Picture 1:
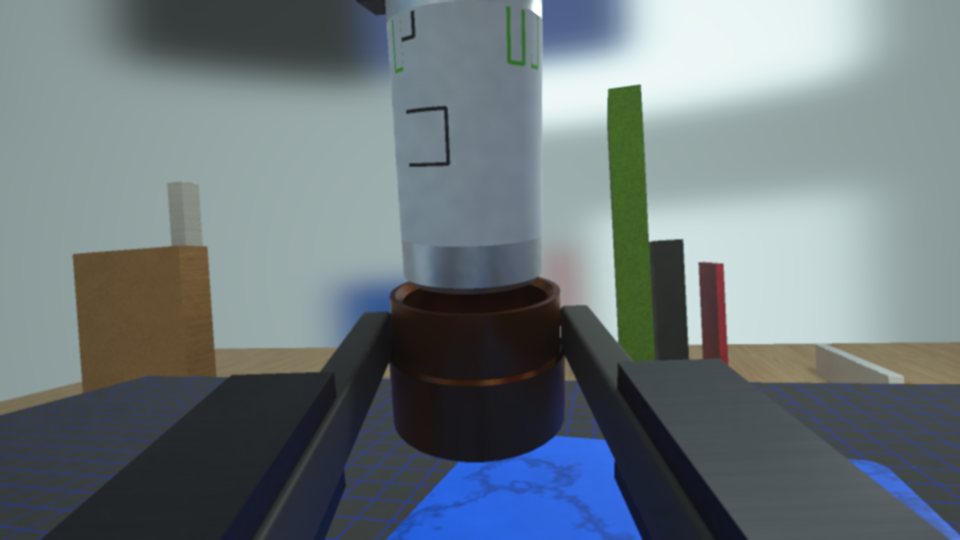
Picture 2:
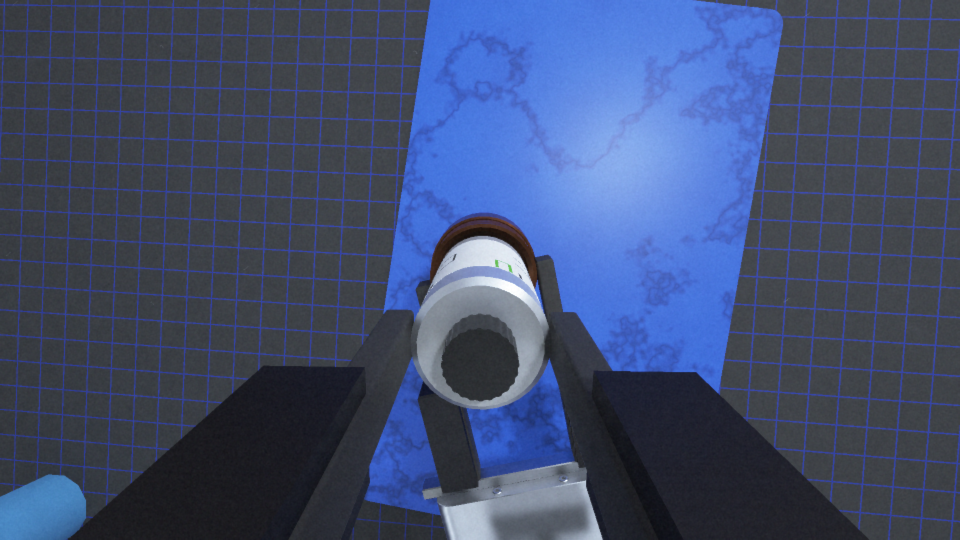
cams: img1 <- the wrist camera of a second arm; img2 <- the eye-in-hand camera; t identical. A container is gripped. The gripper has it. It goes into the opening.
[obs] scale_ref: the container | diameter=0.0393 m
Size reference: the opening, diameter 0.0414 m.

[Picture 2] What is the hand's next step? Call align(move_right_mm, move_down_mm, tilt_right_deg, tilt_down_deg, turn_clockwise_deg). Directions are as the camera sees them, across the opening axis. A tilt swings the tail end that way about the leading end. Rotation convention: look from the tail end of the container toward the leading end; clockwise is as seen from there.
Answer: align(0.4, 0.0, 0, 0, 0)
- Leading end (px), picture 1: (473, 277)
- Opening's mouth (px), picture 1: (475, 289)
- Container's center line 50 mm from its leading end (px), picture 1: (467, 93)
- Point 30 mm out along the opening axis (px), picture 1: (471, 183)
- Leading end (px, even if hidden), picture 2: (482, 278)
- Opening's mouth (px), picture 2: (483, 277)
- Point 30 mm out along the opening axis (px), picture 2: (483, 294)
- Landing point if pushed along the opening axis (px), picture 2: (482, 277)
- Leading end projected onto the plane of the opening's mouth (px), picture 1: (473, 289)
